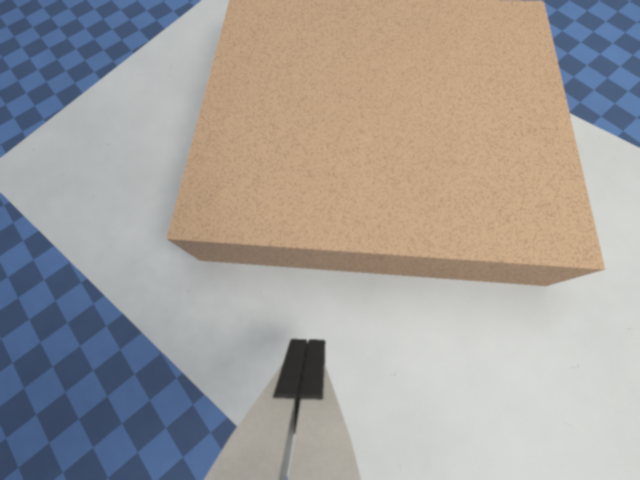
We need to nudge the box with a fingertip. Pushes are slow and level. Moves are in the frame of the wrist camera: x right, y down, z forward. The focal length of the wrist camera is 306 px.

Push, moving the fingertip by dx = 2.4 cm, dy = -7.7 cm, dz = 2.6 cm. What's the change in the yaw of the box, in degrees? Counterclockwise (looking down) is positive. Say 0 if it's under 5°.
0

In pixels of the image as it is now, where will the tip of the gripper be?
(354, 192)

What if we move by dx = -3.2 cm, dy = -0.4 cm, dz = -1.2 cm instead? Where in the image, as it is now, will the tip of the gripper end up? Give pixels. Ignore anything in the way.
(229, 353)

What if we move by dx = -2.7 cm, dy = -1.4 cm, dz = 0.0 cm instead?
(248, 322)
